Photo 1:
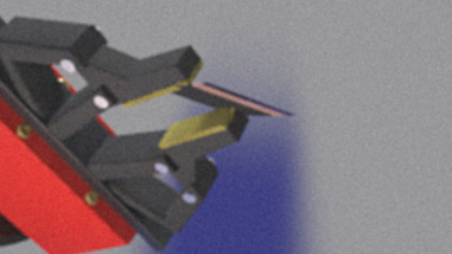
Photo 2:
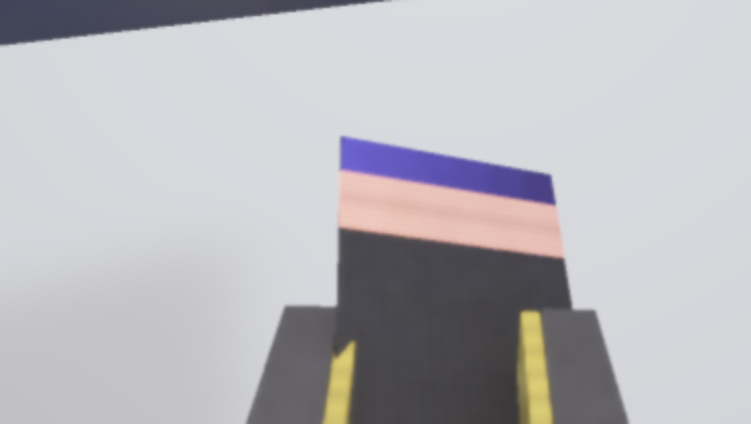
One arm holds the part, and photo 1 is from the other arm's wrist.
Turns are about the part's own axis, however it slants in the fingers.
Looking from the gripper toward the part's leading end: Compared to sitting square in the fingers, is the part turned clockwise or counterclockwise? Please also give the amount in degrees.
clockwise, 28.6°

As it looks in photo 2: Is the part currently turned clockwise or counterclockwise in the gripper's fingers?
clockwise

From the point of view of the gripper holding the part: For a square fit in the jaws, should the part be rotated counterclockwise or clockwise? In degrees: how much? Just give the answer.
counterclockwise, 28.6°

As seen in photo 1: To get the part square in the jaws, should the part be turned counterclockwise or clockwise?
clockwise
